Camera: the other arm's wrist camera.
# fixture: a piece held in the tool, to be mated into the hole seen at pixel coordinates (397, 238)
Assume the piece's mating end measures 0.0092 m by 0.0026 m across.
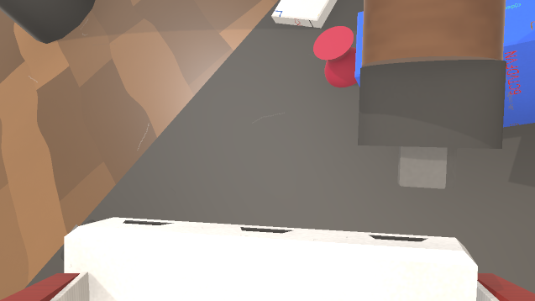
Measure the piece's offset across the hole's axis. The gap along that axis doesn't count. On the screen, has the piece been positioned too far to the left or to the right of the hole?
It has been positioned too far to the right.

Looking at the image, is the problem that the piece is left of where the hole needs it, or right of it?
It's right of it.

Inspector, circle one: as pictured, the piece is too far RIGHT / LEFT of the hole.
Right

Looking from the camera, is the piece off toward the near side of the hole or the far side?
Near side

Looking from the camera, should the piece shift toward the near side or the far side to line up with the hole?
Far side
